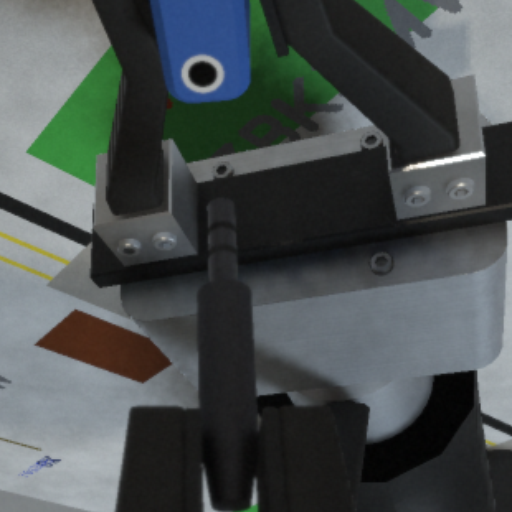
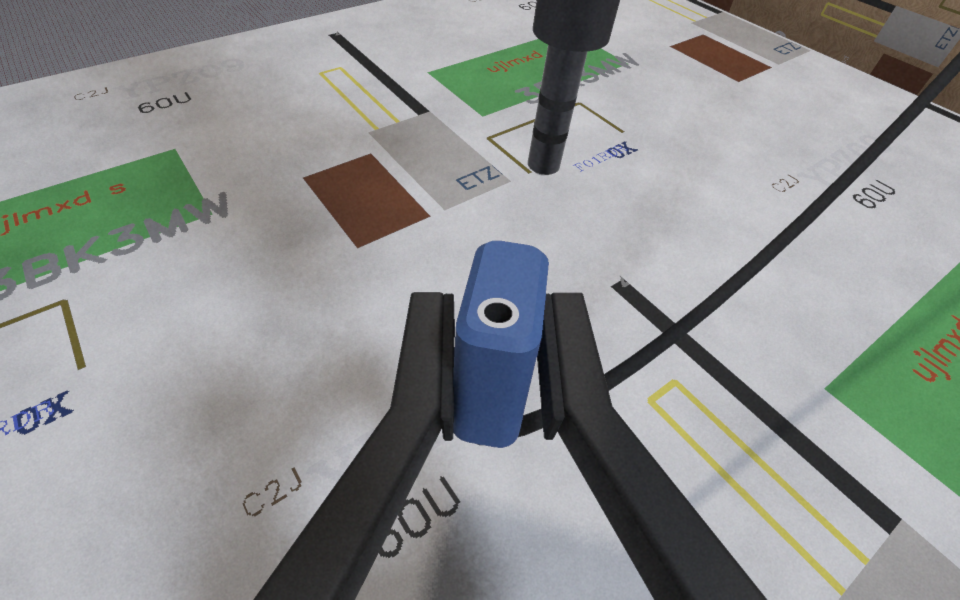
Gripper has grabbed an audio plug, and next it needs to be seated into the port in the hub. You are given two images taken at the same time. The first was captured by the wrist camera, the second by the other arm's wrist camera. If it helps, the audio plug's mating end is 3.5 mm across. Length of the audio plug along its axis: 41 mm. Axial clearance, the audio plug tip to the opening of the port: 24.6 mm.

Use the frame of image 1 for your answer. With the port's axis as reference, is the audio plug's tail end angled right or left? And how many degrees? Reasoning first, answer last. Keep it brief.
Leading end at (221, 203)
30 mm back along its center line: (228, 413)
If it were straight, that would be at (217, 398)
The difference has a component of 11.4 px right
At about 9.01 px/mm, that's 11.4 / 9.01 = 1.3 mm
Its tail end leans asin(1.3 / 30) = 2° that way, so its leading end points left
So: 2 deg right
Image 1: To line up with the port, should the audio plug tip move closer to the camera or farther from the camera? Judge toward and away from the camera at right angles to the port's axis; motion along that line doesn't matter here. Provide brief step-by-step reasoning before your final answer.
Image 1: leading end at (221, 203), port at (202, 74)
Image 2: leading end at (542, 168), port at (498, 312)
Let g be the gap along the axis, d the offset away from image 1's camera, and s the offset to the right in image 1
s ≈ 3.0 mm
In image 1 it looks 15.1 mm out along the axis: 0.58 g + 0.82 d - 0.02 s = 15.1
In image 2 it looks 15.9 mm out along the axis: 0.7 g - 0.7 d - 0.13 s = 15.9
Solving: g = 24.5 mm, d = 1.2 mm
So: closer
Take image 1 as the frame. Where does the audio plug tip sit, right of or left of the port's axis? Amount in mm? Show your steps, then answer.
Leading end at (221, 203), port at (202, 74)
Gap along the axis ≈ 24.6 mm
Pushed straight in, it lands at (223, 82)
Its miss has a component of 20.7 px right
Scale that way ≈ 7.01 px/mm
Offset = 20.7 / 7.01 = 3.0 mm
So: 3.0 mm right
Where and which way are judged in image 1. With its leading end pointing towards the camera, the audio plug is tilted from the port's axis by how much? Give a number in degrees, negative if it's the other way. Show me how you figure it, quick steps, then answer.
If it were straight, the audio plug would be seen about 43° from end-on
It's seen about 50° from end-on
Its tail end leans 50 - 43 = 7° farther from the camera, so its leading end points closer to the camera
So: 7
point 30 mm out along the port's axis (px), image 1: (196, 226)
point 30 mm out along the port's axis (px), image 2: (525, 109)
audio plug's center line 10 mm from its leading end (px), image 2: (561, 78)
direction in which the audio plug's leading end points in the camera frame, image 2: [-0.07, 0.62, 0.78]
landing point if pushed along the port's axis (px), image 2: (515, 323)
